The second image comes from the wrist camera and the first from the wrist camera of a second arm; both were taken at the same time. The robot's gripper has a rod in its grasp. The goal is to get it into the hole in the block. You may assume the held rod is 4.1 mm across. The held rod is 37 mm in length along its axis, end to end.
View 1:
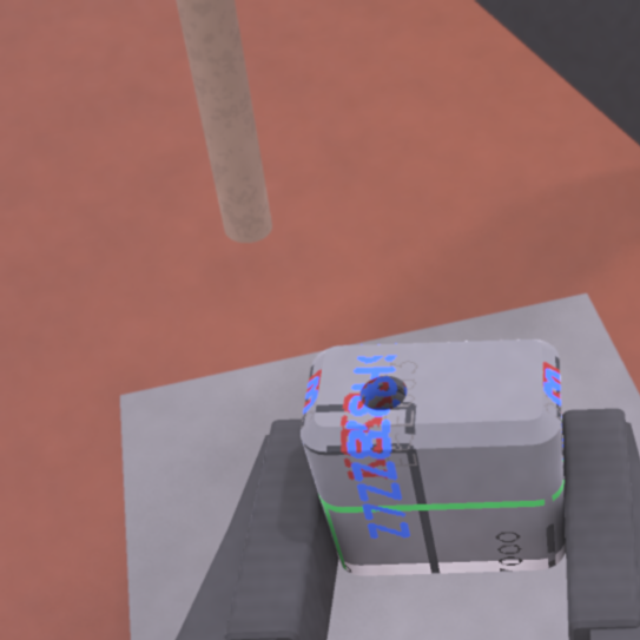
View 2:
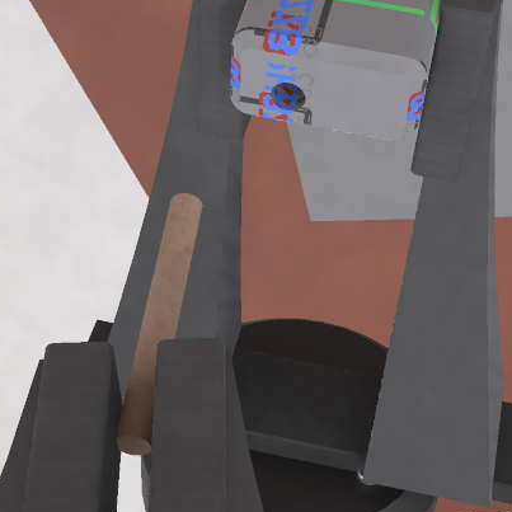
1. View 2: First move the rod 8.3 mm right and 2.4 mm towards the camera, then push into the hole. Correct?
No. Swing the rod's tail end 5° left, pivoting on its tip. Then make that move, and guide it straight in.
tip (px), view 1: [248, 227]
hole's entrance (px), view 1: [383, 393]
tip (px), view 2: [186, 204]
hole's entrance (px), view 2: [288, 96]
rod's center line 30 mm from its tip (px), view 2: [144, 394]
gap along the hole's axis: 23.1 mm
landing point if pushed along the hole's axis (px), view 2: [228, 89]
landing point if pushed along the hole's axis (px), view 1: [300, 400]
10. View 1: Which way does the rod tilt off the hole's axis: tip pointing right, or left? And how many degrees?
left, 5°
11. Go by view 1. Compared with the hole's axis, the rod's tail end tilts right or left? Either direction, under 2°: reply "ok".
right
